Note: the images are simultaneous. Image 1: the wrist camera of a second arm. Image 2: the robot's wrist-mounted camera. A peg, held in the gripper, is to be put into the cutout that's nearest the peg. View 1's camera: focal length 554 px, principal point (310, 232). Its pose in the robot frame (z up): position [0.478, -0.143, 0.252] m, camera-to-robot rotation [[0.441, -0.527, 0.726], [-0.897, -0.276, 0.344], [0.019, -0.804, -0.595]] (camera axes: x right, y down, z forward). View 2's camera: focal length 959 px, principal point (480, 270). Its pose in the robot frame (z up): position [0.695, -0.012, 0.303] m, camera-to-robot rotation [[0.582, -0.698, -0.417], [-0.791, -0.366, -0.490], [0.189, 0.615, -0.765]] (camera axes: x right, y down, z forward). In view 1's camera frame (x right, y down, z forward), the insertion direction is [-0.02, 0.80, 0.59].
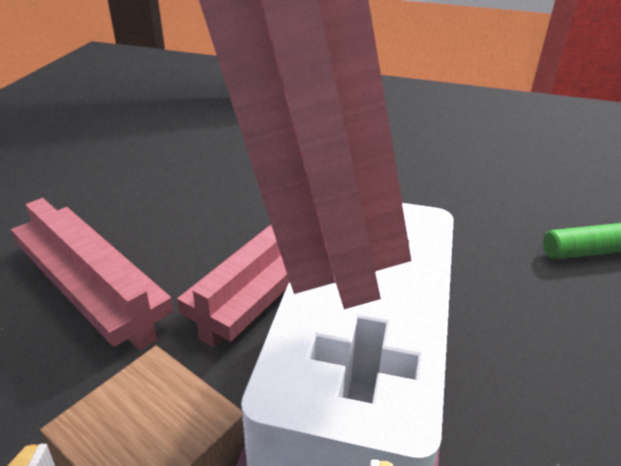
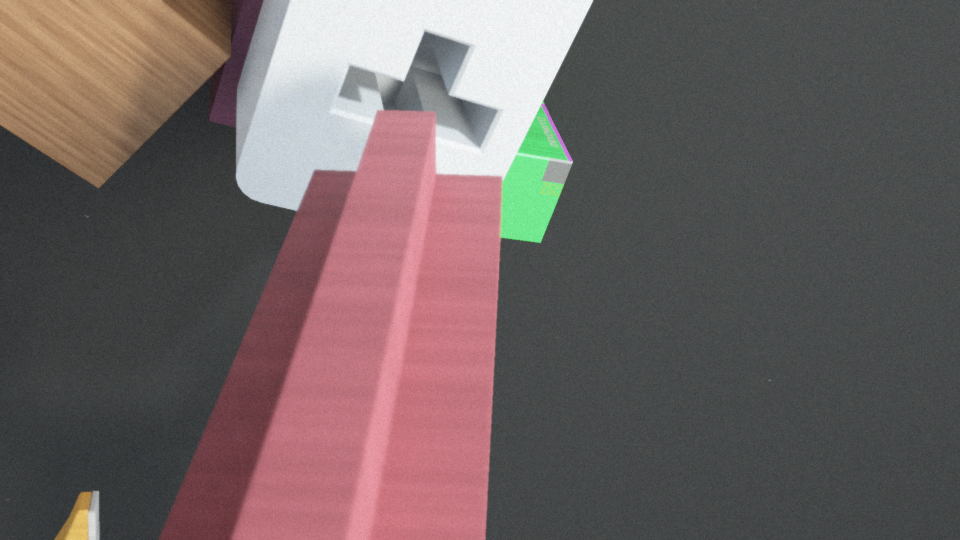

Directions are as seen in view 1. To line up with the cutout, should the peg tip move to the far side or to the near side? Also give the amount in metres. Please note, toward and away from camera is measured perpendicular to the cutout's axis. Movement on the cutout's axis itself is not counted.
0.000 m

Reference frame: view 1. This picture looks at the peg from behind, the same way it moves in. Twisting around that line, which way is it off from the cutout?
Counterclockwise.

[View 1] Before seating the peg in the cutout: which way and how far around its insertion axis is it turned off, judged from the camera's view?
counterclockwise 22°

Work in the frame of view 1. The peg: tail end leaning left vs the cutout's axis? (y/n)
Yes

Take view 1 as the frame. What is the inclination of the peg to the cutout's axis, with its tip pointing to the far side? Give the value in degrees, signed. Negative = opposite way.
-2

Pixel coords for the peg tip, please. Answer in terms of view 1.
(349, 267)

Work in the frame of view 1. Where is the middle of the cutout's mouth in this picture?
(364, 355)

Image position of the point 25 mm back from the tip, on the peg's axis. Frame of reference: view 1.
(333, 204)

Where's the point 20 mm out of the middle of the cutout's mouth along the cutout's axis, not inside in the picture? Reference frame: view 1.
(368, 317)

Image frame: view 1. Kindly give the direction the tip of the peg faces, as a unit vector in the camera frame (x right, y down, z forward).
[0.23, 0.82, 0.53]

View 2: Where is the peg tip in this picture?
(408, 197)

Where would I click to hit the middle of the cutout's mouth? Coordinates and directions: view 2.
(418, 111)

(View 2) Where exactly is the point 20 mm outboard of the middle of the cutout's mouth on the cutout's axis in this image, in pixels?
(430, 152)

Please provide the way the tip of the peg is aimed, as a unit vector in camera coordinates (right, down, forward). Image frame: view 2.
[0.04, -0.54, 0.84]

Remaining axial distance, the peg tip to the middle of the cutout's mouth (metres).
0.041 m

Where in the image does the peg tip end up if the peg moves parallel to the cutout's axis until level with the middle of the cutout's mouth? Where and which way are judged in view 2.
(386, 103)

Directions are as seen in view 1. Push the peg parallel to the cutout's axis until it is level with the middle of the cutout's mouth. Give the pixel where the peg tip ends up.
(342, 352)

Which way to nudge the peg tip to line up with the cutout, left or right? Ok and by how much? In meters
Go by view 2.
0.007 m right

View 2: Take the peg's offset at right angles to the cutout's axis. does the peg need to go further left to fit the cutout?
no
